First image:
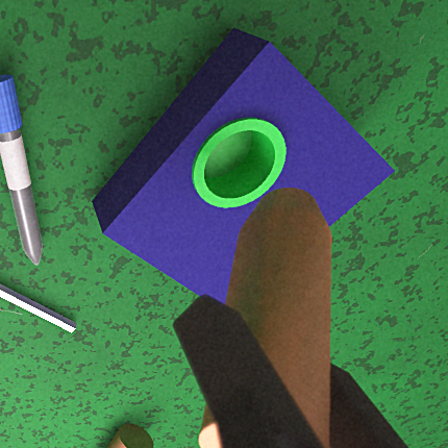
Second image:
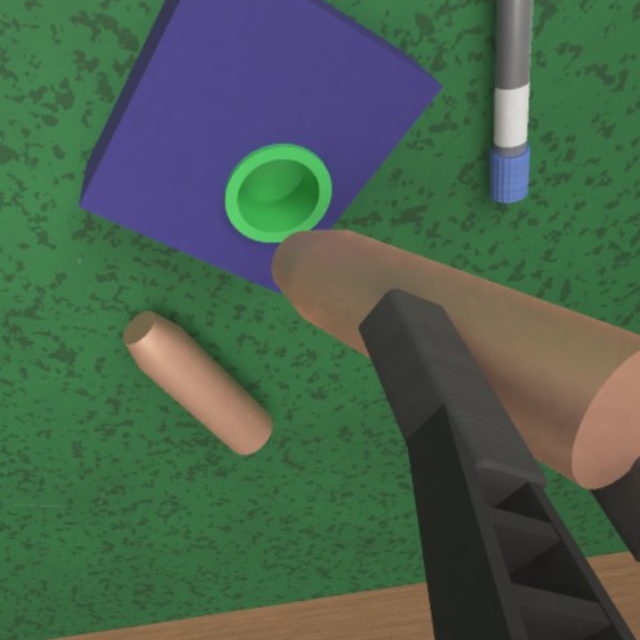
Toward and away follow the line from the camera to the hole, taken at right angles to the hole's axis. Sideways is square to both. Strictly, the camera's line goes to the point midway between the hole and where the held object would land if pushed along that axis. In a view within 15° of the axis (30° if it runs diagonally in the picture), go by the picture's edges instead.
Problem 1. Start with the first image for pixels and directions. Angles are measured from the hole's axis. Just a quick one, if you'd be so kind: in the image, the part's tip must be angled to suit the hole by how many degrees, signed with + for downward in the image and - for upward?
+25.0°

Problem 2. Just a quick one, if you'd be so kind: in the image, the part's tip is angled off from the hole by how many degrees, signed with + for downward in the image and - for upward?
-25.0°

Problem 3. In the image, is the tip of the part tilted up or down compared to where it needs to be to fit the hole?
up

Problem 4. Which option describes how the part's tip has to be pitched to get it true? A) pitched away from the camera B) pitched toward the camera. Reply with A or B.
B
